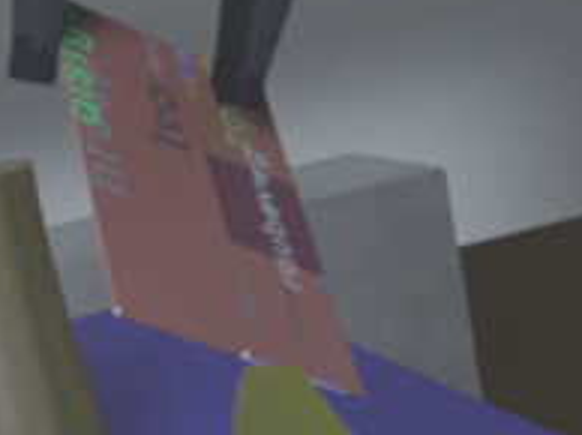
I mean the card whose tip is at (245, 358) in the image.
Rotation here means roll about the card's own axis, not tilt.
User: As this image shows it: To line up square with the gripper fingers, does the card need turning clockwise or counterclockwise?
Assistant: Counterclockwise

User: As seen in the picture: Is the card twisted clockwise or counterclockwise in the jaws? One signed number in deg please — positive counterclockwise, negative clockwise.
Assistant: -17

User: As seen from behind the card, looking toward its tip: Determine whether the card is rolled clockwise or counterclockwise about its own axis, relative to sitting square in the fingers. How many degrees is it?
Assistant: Counterclockwise, 17 deg
